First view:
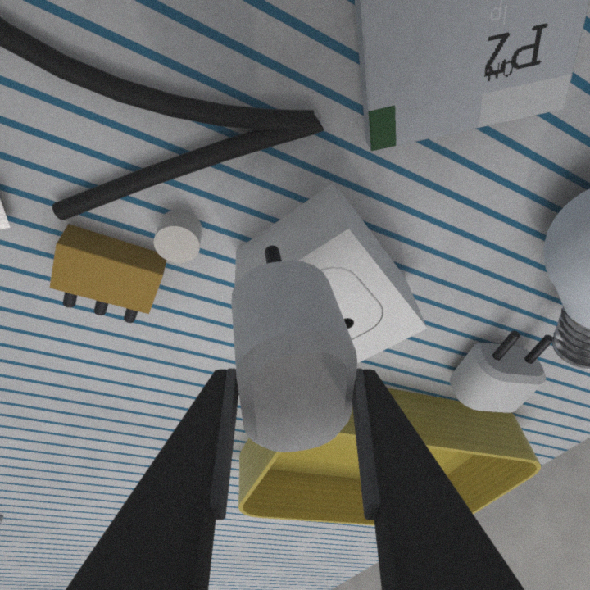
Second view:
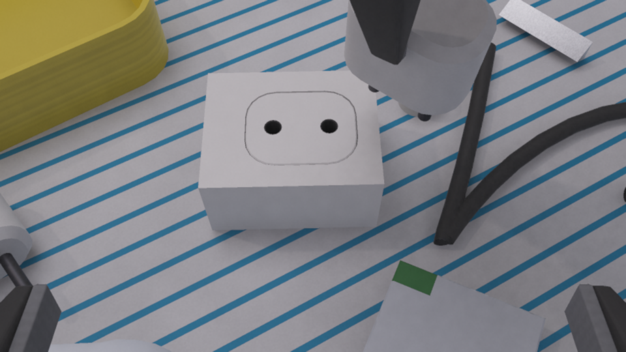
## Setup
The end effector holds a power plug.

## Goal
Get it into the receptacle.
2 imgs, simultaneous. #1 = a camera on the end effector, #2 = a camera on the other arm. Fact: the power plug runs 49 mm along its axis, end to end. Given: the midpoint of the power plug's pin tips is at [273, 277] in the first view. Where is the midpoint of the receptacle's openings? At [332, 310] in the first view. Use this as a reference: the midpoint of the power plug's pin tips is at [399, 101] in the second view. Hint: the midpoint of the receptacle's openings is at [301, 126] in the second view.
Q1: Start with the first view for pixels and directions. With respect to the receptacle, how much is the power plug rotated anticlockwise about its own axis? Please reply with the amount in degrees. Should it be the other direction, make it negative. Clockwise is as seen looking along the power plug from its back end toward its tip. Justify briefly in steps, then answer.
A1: Across its tip, its midline runs from [266, 278] to [279, 276]
Matched to the receptacle, that would run from [267, 281] to [278, 273]
So it's rolled about 36° clockwise
Answer: -36

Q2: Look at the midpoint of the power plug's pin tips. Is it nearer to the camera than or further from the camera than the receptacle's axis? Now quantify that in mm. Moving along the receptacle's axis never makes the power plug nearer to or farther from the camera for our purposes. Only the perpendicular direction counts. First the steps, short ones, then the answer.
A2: The first view: tip at [273, 277], receptacle at [332, 310]
The second view: tip at [399, 101], receptacle at [301, 126]
Let g be the gap along the axis, d the offset away from the first view's camera, and s the offset to the right in the first view
s ≈ -18.0 mm
In the first view it looks -13.4 mm out along the axis: 0.71 g + 0.7 d + 0.06 s = -13.4
In the second view it looks 32.3 mm across the axis (right is positive): -0.86 d - 0.51 s = 32.3
Solving: g = 9.2 mm, d = -26.9 mm
Answer: nearer, 26.9 mm

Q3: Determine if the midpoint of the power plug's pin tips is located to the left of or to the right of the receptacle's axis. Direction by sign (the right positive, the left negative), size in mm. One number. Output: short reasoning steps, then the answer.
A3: Tip at [273, 277], receptacle at [332, 310]
Gap along the axis ≈ 9.3 mm
Pushed straight in, it lands at [272, 259]
Its miss has a component of 52.3 px to the left
Scale that way ≈ 2.91 px/mm
Offset = 52.3 / 2.91 = 18.0 mm
Answer: -18.0

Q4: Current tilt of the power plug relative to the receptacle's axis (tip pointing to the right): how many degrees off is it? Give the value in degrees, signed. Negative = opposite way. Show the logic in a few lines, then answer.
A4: Tip at [273, 277]
30 mm back along its center line: [287, 346]
If it were straight, that would be at [278, 352]
The difference has a component of 10.8 px to the right
At about 3.98 px/mm, that's 10.8 / 3.98 = 2.7 mm
Its back end leans asin(2.7 / 30) = 5° that way, so its tip points to the left
Answer: -5

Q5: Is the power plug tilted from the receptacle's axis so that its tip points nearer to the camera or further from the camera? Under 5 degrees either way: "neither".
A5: neither
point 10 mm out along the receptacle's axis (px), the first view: [336, 330]
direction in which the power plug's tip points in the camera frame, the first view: [-0.16, -0.61, 0.78]
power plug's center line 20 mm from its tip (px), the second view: [407, 66]
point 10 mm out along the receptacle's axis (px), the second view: [300, 108]
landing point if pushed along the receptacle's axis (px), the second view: [395, 118]

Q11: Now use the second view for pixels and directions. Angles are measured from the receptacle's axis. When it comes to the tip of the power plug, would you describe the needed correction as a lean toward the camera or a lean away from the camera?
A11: Toward

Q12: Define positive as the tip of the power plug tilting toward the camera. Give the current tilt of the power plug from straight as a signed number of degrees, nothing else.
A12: -6
